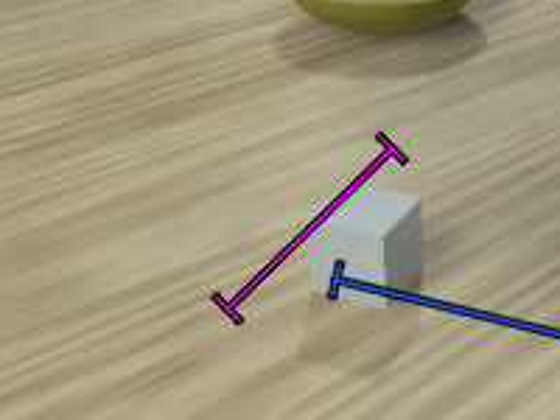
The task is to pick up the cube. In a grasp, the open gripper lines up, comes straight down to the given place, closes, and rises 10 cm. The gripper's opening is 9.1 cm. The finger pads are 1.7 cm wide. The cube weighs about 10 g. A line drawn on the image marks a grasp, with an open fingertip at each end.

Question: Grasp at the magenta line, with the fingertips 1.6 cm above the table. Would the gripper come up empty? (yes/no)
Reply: no
